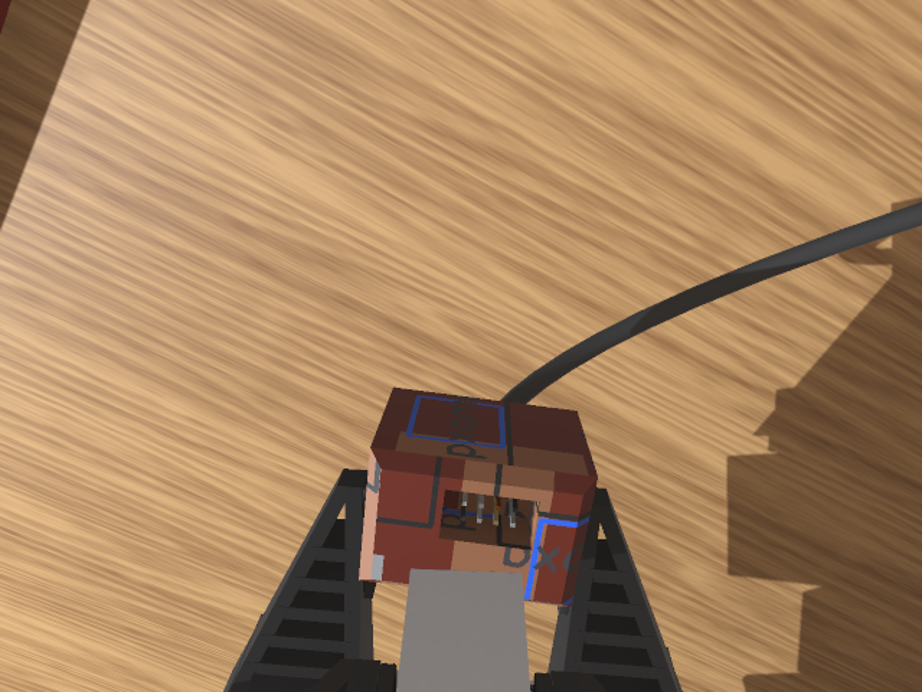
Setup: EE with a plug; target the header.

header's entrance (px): (488, 520)
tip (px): (465, 591)
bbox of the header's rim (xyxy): [438, 489, 540, 550]
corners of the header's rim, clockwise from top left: (444, 489), (540, 501), (531, 550), (438, 538)
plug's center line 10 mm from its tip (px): (463, 667)
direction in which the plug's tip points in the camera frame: [0.02, -0.48, 0.88]
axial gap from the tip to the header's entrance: 16.9 mm
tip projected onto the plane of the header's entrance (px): (469, 513)
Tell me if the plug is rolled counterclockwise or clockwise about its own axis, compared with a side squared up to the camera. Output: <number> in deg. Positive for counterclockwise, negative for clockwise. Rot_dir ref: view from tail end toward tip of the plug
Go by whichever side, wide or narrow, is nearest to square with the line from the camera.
-1
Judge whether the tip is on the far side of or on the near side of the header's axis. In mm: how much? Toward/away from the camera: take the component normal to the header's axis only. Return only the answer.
near side, 1.0 mm
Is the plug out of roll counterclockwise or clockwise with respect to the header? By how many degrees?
counterclockwise, 5°
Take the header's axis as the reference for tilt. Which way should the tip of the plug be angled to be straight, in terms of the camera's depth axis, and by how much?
Away from the camera, 11°
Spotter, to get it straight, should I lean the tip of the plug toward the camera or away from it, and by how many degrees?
Away from the camera, 11°
